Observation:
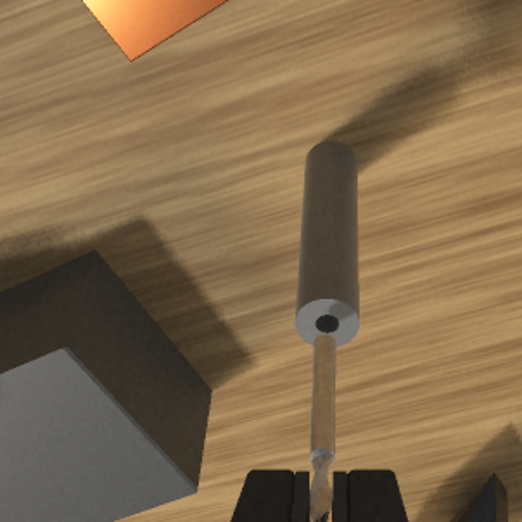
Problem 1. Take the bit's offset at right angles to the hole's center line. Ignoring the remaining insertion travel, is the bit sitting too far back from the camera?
No.

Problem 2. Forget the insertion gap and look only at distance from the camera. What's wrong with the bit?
Too close to the camera.

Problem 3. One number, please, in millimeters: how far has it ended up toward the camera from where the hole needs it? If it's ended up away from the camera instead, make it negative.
+0.9 mm
